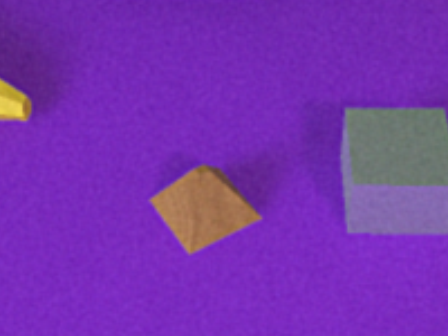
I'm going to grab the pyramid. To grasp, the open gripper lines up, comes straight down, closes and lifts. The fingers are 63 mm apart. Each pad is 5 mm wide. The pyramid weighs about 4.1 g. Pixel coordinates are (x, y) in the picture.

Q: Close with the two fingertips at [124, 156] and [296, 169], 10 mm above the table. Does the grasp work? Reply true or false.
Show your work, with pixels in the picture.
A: Way in: clear.
The fingers overlap it by 1 mm from their tips.
They meet a corner or a slope.
That's too steep for friction to hold.
Answer: false
